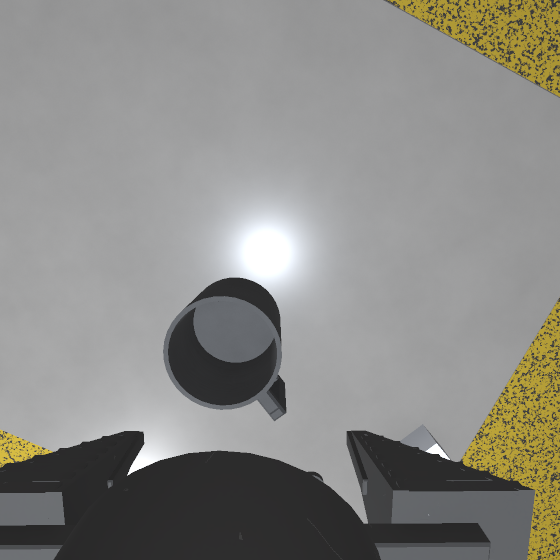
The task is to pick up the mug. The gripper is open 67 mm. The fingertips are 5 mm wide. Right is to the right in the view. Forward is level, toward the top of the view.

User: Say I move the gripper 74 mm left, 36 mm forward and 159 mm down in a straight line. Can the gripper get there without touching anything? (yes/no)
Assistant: yes
